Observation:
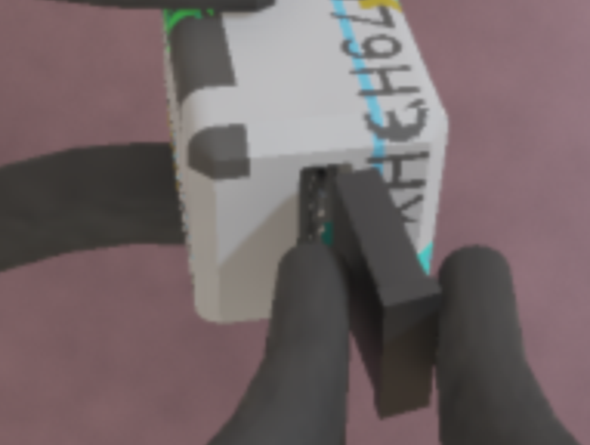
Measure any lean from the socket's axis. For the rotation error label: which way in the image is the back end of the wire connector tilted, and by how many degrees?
Right, 5°
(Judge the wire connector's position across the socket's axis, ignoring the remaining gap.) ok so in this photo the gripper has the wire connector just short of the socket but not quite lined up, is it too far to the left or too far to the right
too far to the right
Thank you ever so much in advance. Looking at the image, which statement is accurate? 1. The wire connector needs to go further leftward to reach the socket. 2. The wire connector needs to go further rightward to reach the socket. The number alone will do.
1
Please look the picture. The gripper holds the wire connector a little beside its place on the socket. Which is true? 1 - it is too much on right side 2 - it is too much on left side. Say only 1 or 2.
1
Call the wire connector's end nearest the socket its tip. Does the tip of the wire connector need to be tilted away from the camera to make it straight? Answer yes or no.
yes
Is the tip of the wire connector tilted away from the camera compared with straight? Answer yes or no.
no
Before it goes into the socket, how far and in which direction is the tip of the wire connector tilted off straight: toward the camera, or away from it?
7° toward the camera
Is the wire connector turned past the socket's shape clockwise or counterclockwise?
counterclockwise
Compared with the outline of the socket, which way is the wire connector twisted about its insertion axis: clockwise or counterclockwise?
It's twisted counterclockwise.
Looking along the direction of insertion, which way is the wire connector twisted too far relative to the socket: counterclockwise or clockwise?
counterclockwise
